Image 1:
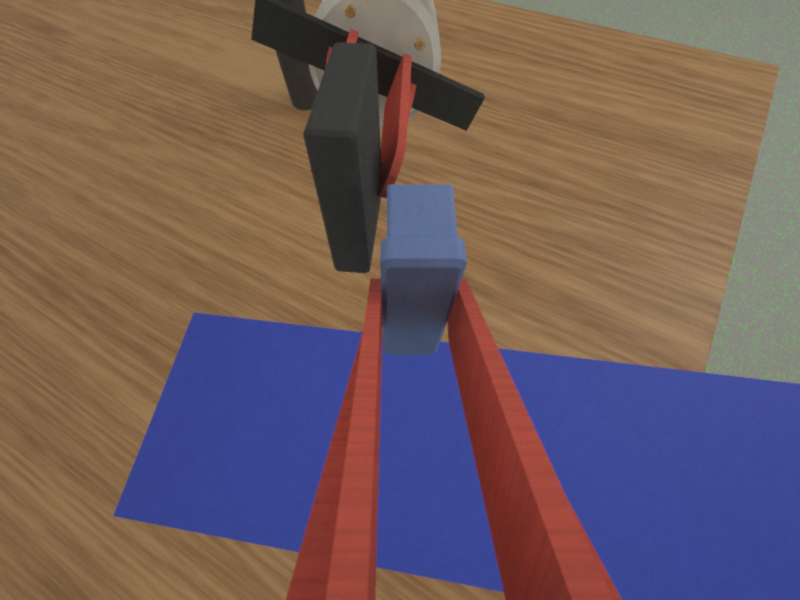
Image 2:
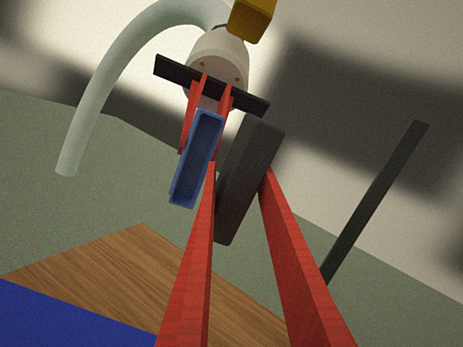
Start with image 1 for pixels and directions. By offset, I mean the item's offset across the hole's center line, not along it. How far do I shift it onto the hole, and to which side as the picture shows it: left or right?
22.2 mm to the right

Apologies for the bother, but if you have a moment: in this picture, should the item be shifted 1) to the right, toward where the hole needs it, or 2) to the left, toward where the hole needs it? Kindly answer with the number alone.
1

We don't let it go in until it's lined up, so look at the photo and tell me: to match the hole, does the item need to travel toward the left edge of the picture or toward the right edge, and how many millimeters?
Toward the right edge, 22.2 mm

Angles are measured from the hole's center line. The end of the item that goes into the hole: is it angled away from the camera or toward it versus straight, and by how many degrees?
Toward the camera, 5°

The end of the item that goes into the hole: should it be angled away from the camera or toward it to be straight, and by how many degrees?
Away from the camera, 5°

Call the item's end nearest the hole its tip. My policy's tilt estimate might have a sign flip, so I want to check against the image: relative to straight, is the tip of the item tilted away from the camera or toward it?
The tip is tilted toward the camera.

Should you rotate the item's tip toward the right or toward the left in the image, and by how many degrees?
Toward the right, 6°

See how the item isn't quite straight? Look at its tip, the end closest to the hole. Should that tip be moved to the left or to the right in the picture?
Right

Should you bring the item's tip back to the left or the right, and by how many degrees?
The right, 6°

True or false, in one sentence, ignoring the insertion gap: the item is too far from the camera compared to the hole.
False, it is not too far from the camera.
